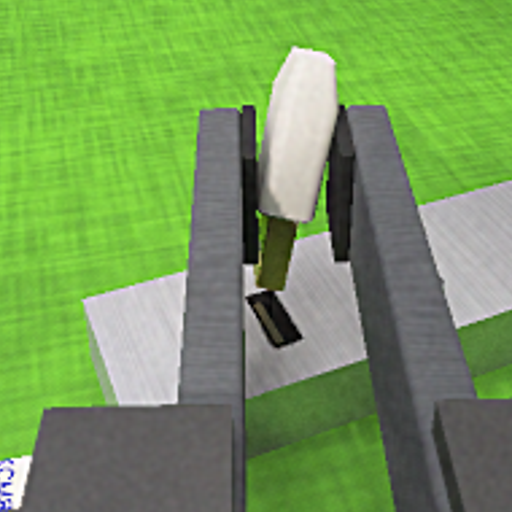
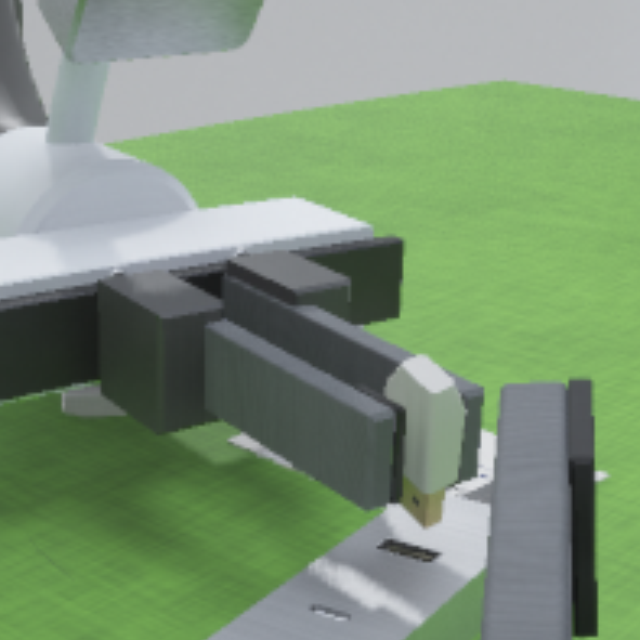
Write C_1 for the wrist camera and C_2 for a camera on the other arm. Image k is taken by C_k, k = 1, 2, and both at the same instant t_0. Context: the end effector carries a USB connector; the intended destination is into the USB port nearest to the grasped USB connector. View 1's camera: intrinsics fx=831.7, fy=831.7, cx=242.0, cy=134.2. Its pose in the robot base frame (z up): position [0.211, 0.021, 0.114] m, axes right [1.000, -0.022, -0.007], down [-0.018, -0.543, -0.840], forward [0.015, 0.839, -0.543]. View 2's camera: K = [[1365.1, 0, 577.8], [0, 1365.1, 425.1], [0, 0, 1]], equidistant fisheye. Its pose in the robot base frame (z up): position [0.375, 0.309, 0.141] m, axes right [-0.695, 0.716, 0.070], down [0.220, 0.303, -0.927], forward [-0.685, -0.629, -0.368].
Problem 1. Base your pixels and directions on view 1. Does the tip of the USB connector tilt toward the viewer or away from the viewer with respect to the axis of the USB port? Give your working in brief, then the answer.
If it were straight, the USB connector would be seen about 48° from end-on
It's seen about 67° from end-on
Its top leans 67 - 48 = 19° away from the viewer, so its tip points toward the viewer
=> Toward
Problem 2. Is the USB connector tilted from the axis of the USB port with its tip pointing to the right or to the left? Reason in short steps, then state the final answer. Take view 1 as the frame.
Tip at (266, 274)
30 mm back along its center line: (305, 92)
If it were straight, that would be at (268, 113)
The difference has a component of 37.3 px to the right
At about 6.9 px/mm, that's 37.3 / 6.9 = 5.4 mm
Its top leans asin(5.4 / 30) = 10° that way, so its tip points to the left
=> Left
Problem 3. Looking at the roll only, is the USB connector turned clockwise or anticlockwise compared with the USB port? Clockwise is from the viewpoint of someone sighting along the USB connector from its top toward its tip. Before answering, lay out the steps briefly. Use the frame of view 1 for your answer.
Across its tip, its midline runs from (253, 271) to (280, 276)
Matched to the USB port, that would run from (254, 274) to (279, 273)
So it's rolled about 22° clockwise
=> Clockwise
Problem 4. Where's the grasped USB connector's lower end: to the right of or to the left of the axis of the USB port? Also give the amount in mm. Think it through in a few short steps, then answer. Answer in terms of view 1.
Tip at (266, 274), USB port at (273, 317)
Gap along the axis ≈ 9.4 mm
Pushed straight in, it lands at (266, 316)
Its miss has a component of 7.1 px to the left
Scale that way ≈ 6.06 px/mm
Offset = 7.1 / 6.06 = 1.2 mm
=> Left, 1.2 mm
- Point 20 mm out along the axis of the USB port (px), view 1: (275, 222)
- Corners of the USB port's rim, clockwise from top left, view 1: (244, 296), (272, 288), (304, 339), (274, 349)
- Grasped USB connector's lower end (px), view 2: (415, 507)
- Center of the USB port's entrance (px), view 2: (408, 550)
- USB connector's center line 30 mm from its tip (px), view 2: (425, 396)
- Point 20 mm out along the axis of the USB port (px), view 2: (410, 459)
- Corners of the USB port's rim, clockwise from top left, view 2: (375, 548), (388, 538), (442, 553), (430, 563)
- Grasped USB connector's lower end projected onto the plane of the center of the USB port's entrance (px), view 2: (414, 549)
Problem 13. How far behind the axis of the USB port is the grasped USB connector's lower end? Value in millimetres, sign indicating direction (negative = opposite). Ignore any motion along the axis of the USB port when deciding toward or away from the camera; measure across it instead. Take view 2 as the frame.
0.5
